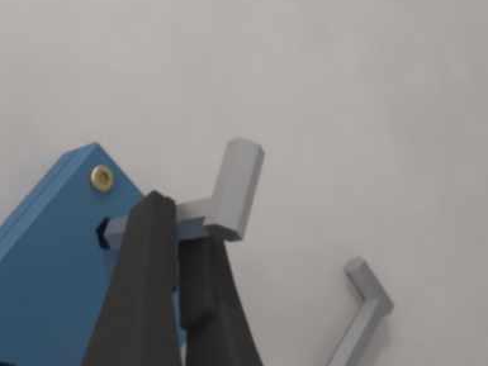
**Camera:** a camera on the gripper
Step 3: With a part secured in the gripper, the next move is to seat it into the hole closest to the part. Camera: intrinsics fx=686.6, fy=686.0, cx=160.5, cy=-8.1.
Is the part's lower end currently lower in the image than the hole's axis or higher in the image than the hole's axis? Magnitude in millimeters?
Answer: 0 mm
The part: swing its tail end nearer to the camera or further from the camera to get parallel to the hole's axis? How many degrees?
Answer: Further, 1 degree
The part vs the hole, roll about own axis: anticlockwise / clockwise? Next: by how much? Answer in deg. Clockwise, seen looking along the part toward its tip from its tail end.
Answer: Anticlockwise, 16 degrees
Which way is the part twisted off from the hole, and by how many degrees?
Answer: Counterclockwise, 16°
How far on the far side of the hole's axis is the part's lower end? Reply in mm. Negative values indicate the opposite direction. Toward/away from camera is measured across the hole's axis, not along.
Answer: 1
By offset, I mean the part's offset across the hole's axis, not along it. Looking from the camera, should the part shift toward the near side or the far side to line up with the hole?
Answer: Near side
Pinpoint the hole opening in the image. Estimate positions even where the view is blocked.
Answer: (110, 234)
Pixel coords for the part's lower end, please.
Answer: (117, 234)
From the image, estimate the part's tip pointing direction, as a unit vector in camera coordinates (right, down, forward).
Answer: [-0.56, 0.36, 0.75]
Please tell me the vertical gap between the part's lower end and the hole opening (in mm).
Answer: 2 mm
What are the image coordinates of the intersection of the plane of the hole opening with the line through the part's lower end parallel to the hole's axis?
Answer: (113, 235)
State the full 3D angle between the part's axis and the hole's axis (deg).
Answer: 1 degree
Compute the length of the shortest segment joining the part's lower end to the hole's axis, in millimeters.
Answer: 1 mm
